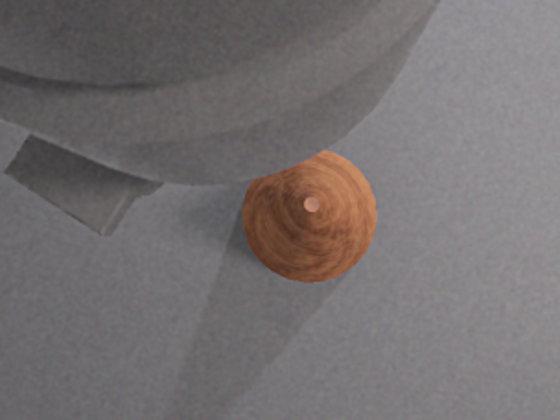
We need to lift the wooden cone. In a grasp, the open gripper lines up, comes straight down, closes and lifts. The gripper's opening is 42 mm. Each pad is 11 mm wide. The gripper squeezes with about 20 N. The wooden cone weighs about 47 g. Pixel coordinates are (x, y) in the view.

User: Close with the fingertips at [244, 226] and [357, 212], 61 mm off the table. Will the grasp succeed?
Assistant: Yes
